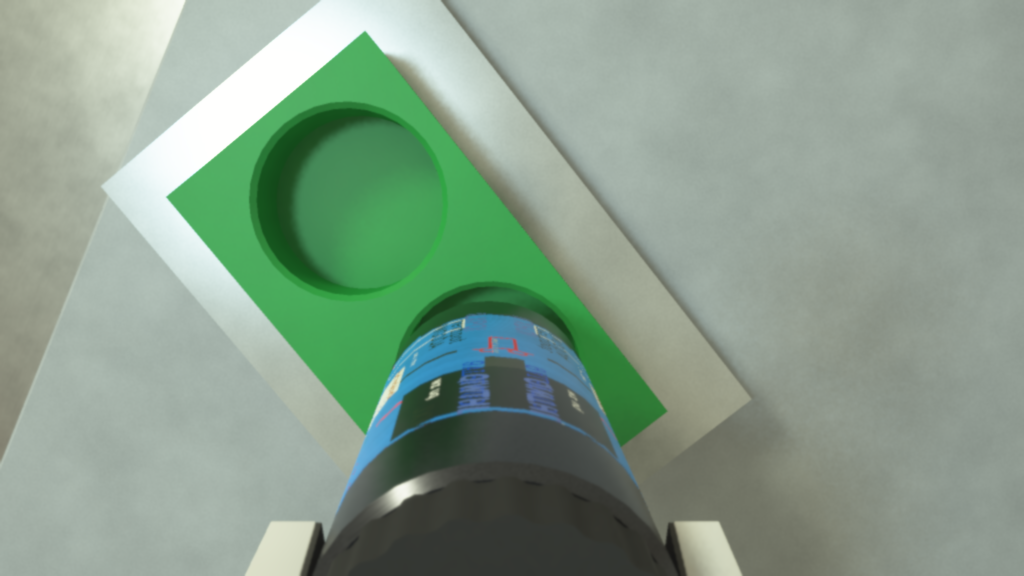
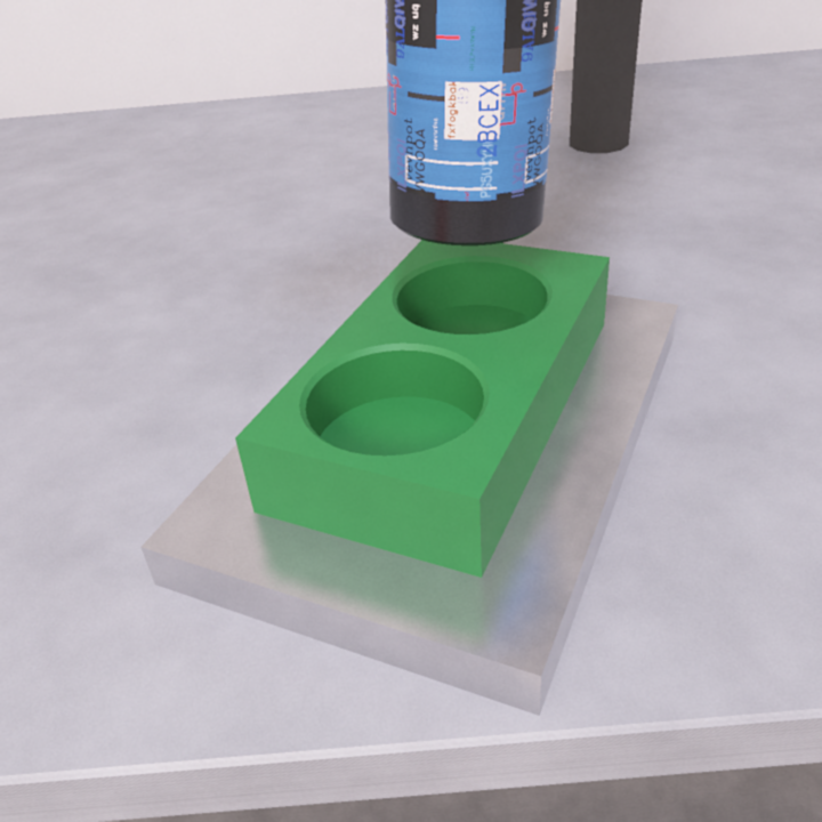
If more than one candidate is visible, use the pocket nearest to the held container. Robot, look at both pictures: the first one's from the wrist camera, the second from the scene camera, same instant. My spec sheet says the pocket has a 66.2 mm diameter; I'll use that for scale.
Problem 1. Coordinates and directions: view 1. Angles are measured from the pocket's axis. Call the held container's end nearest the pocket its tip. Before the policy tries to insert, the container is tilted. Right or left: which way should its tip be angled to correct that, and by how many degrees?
Right, 2 degrees
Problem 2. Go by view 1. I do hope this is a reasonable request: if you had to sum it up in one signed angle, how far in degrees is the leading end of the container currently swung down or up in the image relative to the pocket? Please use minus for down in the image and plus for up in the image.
+5°
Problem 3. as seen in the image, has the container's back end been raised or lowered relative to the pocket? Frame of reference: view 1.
it's been lowered.
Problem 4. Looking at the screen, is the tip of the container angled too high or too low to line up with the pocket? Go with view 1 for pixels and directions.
Too high
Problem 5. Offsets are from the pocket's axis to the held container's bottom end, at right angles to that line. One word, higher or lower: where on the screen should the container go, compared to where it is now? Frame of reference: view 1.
lower
